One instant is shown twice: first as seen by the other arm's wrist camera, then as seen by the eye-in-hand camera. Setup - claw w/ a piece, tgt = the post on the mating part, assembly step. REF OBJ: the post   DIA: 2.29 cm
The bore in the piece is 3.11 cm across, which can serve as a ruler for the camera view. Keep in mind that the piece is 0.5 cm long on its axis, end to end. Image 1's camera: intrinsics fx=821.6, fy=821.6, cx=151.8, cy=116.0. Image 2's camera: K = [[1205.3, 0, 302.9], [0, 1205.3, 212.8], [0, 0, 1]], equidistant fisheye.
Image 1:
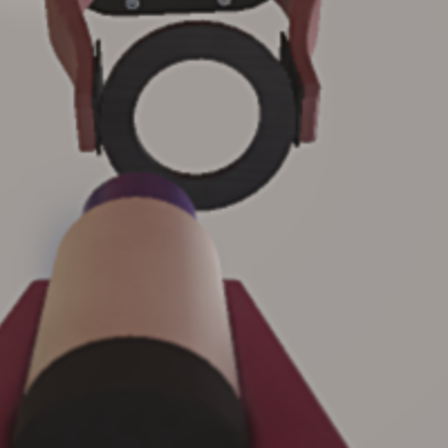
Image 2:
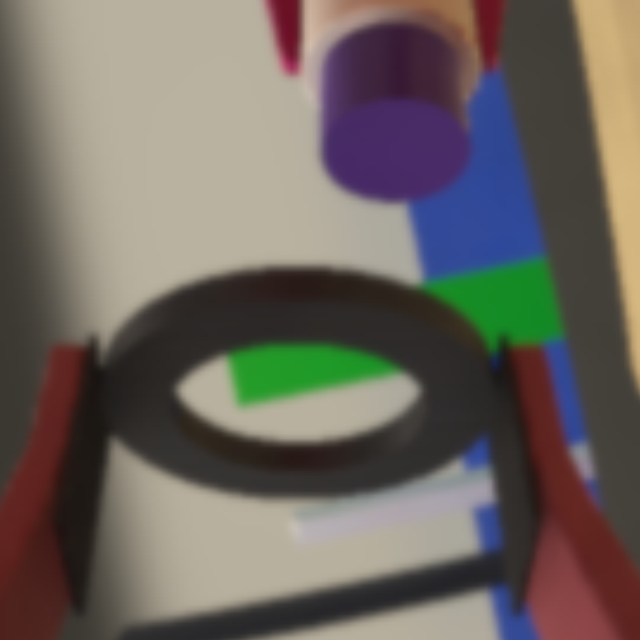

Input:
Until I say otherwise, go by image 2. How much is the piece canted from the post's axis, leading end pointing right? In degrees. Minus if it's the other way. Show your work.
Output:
Leading end at (298, 380)
10 mm back along its center line: (298, 451)
If it were straight, that would be at (297, 450)
The difference has a component of 0.9 px right
At about 8.35 px/mm, that's 0.9 / 8.35 = 0.1 mm
Its back end leans asin(0.1 / 10) = 1° that way, so its leading end points left
So: -1
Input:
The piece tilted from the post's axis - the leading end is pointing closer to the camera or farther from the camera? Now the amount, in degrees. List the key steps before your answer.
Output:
If it were straight, the piece would be seen about 57° from end-on
It's seen about 58° from end-on
Its back end leans 58 - 57 = 1° farther from the camera, so its leading end points closer to the camera
So: Closer, 1°
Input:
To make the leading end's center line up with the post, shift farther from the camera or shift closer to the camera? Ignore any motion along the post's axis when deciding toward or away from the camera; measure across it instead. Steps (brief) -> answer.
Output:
Image 2: leading end at (298, 380), post at (395, 153)
Image 1: leading end at (198, 121), post at (138, 226)
Let g be the gap along the axis, d the offset away from image 2's camera, and s the offset to the right in image 2
s ≈ -13.8 mm
In image 2 it looks 27.5 mm out along the axis: 0.73 g + 0.69 d + 0.04 s = 27.5
In image 1 it looks 25.6 mm out along the axis: 0.45 g - 0.89 d - 0.03 s = 25.6
Solving: g = 44.1 mm, d = -6.0 mm
So: Farther
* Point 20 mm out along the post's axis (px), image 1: (139, 184)
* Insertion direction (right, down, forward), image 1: [0.00, 0.33, -0.94]
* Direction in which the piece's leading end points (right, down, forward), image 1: [0.01, 0.31, -0.95]
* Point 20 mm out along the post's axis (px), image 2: (401, 257)
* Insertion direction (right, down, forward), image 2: [0.01, -0.76, 0.65]
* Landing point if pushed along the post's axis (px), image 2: (302, 127)
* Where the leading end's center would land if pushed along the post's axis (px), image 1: (209, 198)
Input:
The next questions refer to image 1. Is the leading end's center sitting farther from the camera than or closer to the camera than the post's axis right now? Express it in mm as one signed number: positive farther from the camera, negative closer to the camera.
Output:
-5.0
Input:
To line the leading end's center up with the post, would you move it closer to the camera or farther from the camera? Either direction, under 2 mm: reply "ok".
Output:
Farther
